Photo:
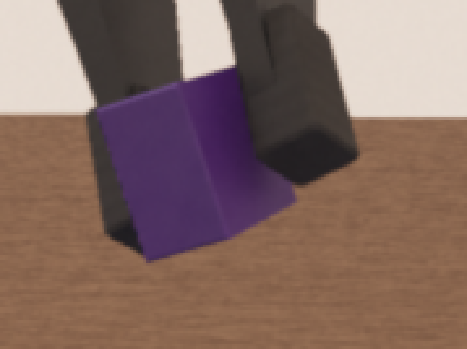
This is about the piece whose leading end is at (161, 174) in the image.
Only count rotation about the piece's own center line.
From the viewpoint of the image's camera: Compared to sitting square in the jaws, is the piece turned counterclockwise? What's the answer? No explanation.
no
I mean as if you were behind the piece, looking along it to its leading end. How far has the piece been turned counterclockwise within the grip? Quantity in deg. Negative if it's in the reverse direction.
9
